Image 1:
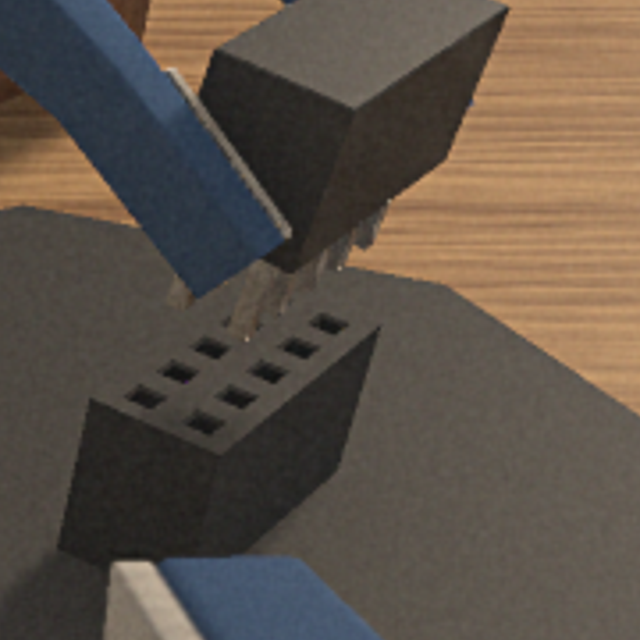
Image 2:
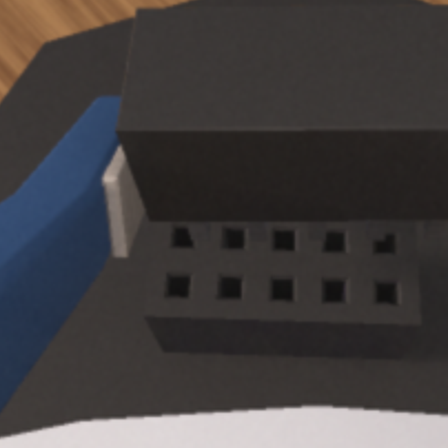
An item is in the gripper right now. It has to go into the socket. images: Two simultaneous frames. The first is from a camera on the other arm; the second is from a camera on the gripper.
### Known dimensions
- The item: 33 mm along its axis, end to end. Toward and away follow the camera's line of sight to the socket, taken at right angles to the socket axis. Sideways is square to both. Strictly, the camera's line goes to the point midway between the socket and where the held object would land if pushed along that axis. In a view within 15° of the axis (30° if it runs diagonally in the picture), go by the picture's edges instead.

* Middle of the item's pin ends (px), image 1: (272, 272)
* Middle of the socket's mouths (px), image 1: (239, 359)
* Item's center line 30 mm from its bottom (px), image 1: (359, 46)
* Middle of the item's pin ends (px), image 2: (316, 207)
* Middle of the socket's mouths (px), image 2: (284, 263)
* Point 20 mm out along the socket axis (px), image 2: (284, 213)
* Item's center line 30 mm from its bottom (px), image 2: (315, 77)
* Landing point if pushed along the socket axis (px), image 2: (313, 246)
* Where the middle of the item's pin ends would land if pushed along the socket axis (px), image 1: (243, 382)
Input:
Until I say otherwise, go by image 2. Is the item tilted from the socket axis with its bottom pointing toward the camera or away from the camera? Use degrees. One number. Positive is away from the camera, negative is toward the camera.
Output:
-5.0
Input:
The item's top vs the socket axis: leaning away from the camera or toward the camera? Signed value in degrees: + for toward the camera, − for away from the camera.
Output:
-5.0
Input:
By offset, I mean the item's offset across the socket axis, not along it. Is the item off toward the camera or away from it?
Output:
away
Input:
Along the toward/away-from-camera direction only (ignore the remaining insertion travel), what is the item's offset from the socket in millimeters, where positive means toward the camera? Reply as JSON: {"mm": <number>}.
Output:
{"mm": -3.1}
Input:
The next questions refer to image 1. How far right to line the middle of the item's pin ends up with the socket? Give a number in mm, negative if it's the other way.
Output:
-1.2
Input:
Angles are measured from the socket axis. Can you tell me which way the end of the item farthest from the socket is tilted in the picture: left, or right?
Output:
Right
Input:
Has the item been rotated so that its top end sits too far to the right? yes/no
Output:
yes
